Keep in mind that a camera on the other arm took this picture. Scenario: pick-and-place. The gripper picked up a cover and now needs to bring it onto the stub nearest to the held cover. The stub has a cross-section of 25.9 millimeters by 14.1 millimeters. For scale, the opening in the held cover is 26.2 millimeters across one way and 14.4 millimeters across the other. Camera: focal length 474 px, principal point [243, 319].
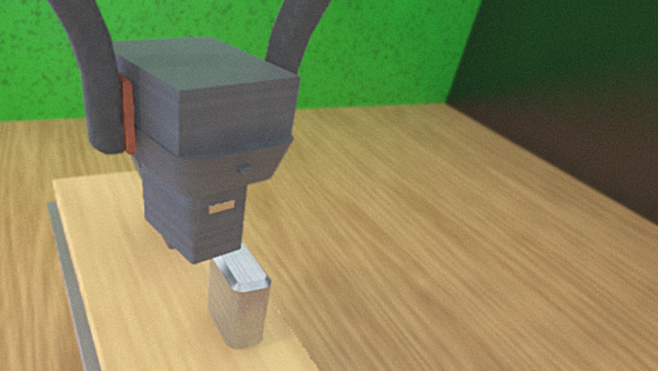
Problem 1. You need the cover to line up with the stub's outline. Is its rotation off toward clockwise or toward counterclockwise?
It's off toward counterclockwise.
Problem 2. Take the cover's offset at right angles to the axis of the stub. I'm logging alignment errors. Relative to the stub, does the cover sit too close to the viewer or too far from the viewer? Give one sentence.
It sits too far from the viewer.
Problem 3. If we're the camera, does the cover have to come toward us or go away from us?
toward us
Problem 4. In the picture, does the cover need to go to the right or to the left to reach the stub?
It needs to go to the right.
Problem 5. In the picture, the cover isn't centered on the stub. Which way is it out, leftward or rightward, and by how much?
Leftward, 16 mm
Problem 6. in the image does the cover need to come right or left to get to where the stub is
right
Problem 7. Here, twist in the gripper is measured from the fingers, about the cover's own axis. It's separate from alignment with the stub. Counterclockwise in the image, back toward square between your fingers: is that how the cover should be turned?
No
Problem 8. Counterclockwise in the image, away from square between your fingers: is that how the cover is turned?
Yes
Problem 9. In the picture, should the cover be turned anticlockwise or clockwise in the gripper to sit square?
clockwise
